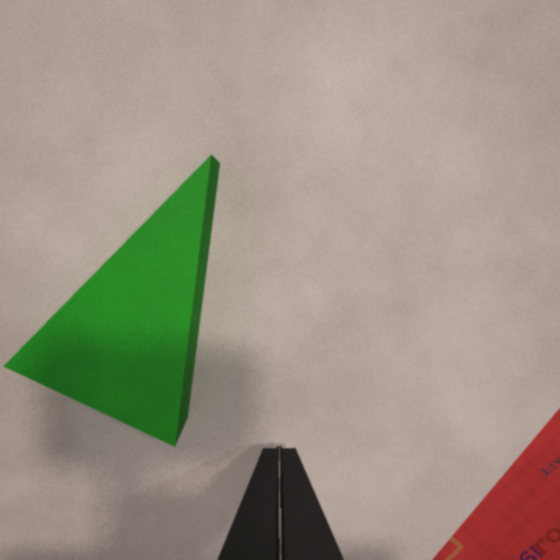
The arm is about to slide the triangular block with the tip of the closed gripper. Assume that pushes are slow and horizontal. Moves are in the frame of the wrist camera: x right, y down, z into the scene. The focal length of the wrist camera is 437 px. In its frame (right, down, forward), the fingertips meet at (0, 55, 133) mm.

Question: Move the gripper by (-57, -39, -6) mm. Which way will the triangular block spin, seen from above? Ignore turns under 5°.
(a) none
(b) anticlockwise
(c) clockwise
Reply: c

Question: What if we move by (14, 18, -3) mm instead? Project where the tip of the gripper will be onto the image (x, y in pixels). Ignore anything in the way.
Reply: (326, 523)

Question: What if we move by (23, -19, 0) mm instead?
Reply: (354, 398)
